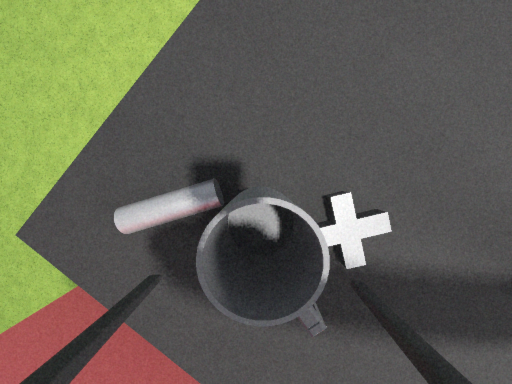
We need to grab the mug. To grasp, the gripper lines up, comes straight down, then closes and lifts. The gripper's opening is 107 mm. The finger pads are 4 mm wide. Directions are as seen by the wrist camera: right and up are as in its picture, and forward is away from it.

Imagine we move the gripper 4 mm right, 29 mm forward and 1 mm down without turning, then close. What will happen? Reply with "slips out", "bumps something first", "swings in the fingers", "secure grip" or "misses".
secure grip
